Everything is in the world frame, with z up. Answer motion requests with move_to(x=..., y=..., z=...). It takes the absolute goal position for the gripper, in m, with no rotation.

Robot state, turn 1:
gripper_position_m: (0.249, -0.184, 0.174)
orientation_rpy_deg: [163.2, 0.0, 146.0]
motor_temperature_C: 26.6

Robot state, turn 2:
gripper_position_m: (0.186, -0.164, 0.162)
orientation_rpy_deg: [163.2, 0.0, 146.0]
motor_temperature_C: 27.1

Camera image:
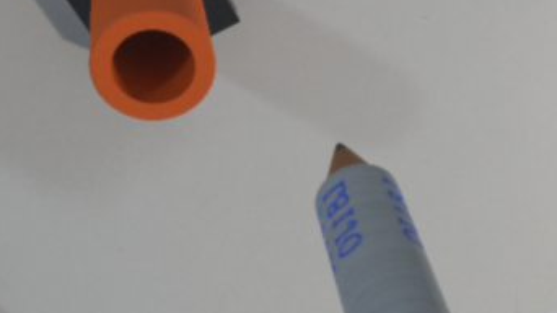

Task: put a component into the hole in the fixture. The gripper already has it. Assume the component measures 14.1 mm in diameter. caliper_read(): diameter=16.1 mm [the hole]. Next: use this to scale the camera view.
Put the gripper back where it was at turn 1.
move_to(x=0.249, y=-0.184, z=0.174)
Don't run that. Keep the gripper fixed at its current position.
move_to(x=0.186, y=-0.164, z=0.162)
